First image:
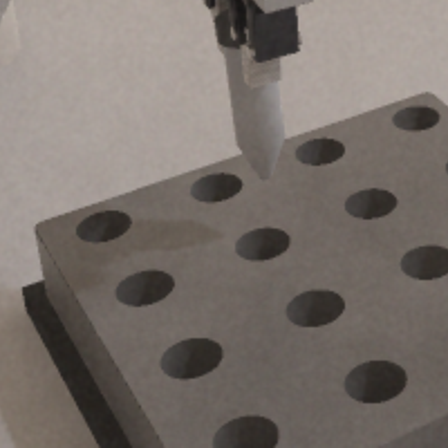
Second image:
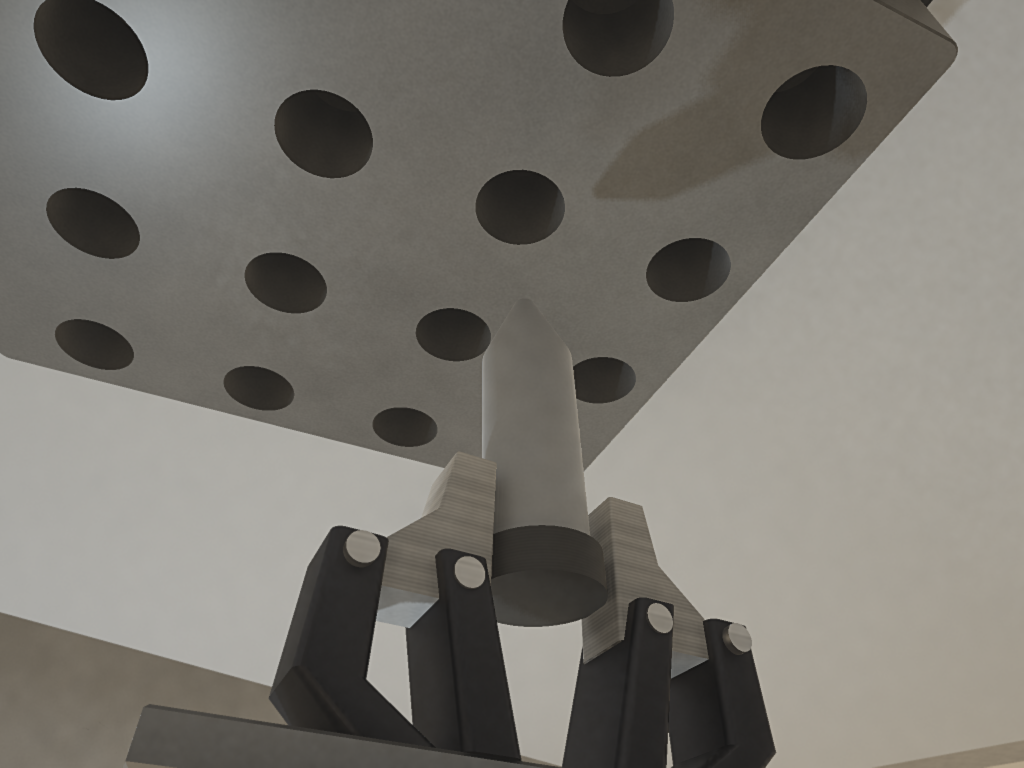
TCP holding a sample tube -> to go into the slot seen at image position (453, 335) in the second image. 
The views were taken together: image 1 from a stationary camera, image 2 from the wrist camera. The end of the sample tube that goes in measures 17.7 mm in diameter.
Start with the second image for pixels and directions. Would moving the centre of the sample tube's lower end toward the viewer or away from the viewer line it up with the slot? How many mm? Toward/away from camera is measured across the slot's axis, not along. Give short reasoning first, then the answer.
The second image: tip at (524, 306), slot at (453, 335)
The first image: tip at (265, 176), slot at (370, 203)
Let g be the gap along the axis, d the offset away from the second image's camera, and s the offset to the right in the second image
s ≈ 16.3 mm
In the second image it looks -7.8 mm out along the axis: 0.72 g + 0.7 d - 0.04 s = -7.8
In the first image it looks -37.6 mm across the axis (right is positive): 0.72 d - 0.69 s = -37.6
Solving: g = 25.7 mm, d = -36.6 mm
Final answer: Away, 36.6 mm
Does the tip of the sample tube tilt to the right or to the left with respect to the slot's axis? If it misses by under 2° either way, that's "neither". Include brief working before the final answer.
Tip at (524, 306)
50 mm back along its center line: (534, 514)
If it were straight, that would be at (521, 512)
The difference has a component of 13.4 px to the right
At about 5.97 px/mm, that's 13.4 / 5.97 = 2.2 mm
Its rear end leans asin(2.2 / 50) = 3° that way, so its tip points to the left
Final answer: Left
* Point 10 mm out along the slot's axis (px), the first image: (369, 181)
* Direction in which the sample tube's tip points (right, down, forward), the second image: [-0.02, -0.77, 0.64]
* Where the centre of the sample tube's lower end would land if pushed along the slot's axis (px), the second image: (525, 231)
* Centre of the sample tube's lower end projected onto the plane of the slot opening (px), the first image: (271, 234)
